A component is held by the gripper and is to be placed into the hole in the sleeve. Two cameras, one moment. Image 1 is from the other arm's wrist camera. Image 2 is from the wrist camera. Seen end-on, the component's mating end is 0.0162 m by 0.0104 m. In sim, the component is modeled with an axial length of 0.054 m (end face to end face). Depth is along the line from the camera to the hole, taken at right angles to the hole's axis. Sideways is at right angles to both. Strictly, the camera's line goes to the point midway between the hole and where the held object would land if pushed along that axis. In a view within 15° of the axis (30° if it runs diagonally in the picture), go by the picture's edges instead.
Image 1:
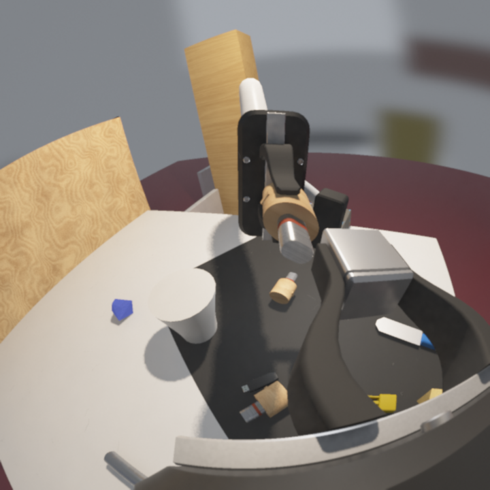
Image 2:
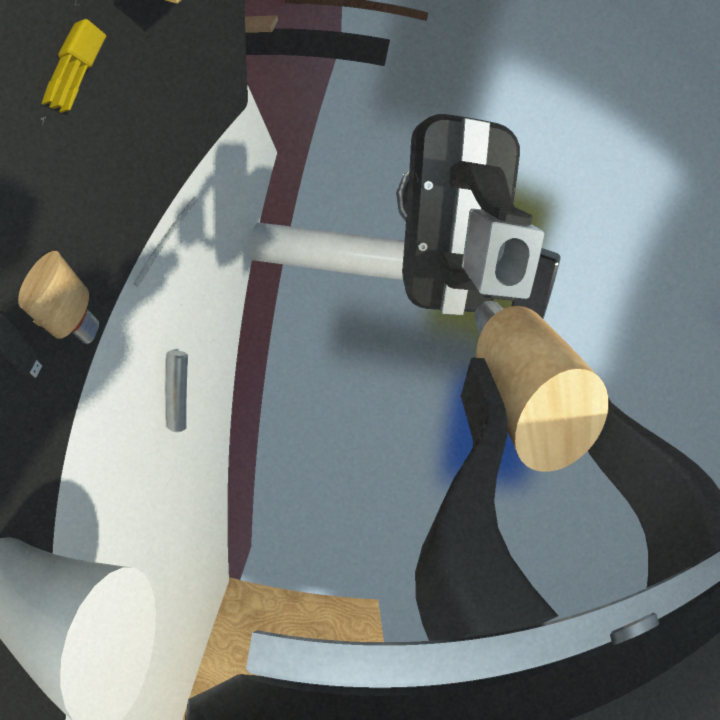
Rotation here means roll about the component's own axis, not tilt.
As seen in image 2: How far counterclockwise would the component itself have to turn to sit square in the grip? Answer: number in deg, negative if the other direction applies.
-28.8
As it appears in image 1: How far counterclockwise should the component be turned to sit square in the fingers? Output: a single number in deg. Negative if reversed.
28.8
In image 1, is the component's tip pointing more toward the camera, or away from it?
Toward
